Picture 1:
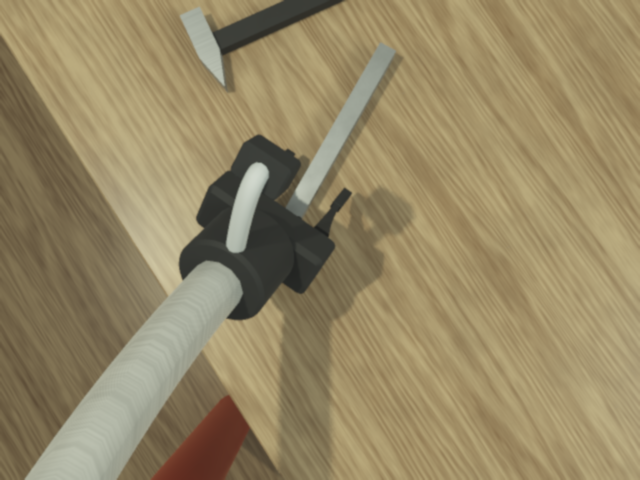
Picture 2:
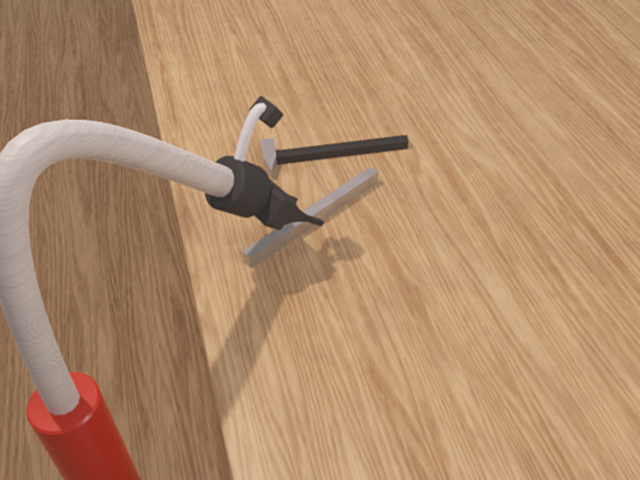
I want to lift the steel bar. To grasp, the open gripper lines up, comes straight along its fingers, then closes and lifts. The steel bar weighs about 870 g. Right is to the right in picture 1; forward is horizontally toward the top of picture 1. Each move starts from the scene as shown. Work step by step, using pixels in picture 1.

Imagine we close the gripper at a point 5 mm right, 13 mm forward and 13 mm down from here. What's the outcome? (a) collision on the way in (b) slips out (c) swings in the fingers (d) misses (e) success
Open fingertips: [299, 146] and [346, 179]
Their height above the table: 17 mm
Way in: clear.
The fingers overlap it by 12 mm from their tips.
Width at the pads: 18 mm
Once gripped, the pads press on it about 5° from head-on.
Weight: about 870 g
Center of mass: [322, 164]
The pads can hold that.
Answer: e

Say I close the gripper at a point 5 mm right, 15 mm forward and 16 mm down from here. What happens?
Open fingertips: [299, 145] and [346, 177]
Their height above the table: 15 mm
Way in: clear.
The fingers overlap it by 15 mm from their tips.
Width at the pads: 19 mm
Once gripped, the pads press on it about 5° from head-on.
Weight: about 870 g
Center of mass: [322, 164]
The pads can hold that.
Answer: It's held firmly, and lifts cleanly.

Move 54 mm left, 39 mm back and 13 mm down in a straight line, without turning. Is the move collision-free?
Path of the gripper's tip: [318, 173] to [263, 214]
Height above the table: 30 mm to 17 mm
After 52 mm, a finger hits the steel bar at [295, 227].
Answer: No.
